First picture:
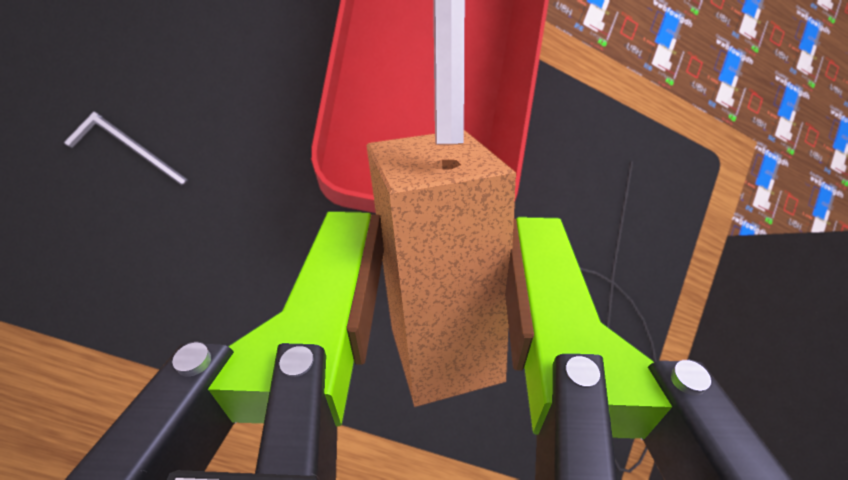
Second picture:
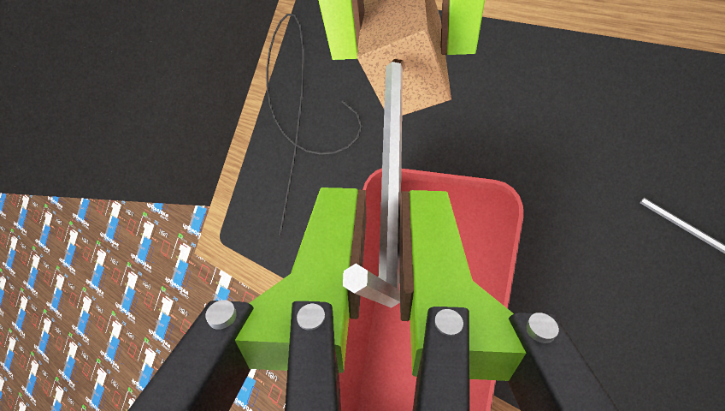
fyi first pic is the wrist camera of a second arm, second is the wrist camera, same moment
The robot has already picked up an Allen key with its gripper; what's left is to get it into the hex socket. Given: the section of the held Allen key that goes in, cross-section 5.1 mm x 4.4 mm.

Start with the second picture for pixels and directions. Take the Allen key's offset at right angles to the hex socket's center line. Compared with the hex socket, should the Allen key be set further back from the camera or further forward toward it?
Further back
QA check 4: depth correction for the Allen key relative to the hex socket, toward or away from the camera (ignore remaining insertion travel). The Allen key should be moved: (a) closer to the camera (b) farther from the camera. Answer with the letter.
b
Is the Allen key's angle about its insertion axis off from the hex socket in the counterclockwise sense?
No.
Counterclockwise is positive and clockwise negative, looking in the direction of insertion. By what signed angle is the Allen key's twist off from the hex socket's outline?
-8°
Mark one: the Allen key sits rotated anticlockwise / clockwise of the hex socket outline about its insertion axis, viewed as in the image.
clockwise
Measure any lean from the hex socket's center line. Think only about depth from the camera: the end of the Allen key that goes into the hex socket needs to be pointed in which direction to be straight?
Away from the camera
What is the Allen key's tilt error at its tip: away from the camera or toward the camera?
The tip is off by 15° toward the camera.
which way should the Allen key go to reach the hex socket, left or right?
right
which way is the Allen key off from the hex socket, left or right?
left
